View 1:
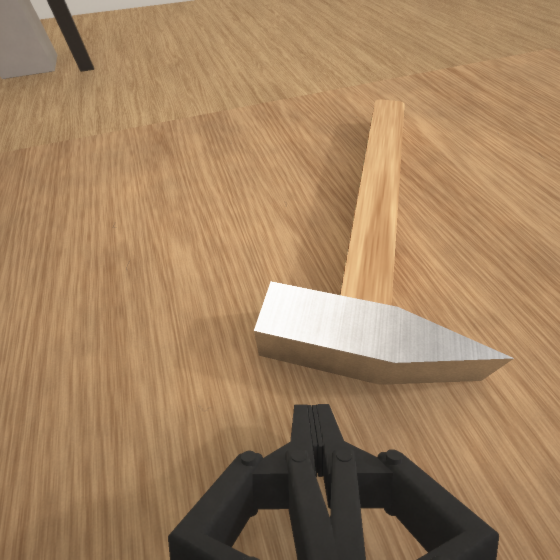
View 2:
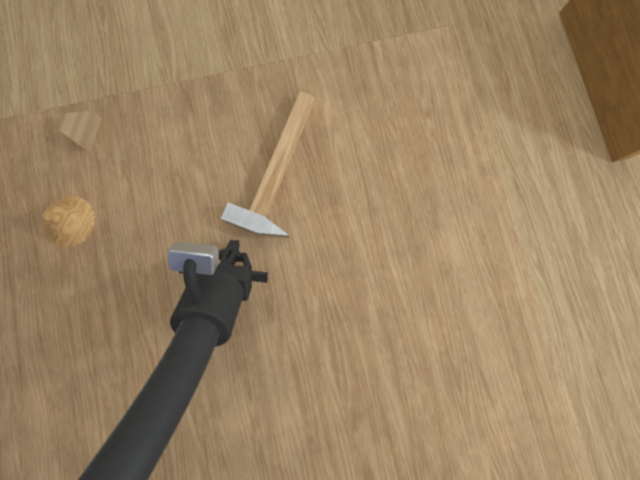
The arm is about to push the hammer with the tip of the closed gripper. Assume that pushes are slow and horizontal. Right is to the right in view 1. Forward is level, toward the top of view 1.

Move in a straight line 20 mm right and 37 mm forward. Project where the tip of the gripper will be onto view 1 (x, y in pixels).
[348, 334]

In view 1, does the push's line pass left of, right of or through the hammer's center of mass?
Through it

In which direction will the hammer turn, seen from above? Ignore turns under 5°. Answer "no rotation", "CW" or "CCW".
no rotation

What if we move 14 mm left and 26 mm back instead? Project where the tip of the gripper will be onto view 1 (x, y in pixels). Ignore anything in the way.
[276, 497]

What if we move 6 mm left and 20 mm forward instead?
[295, 370]

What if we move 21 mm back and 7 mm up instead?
[316, 476]
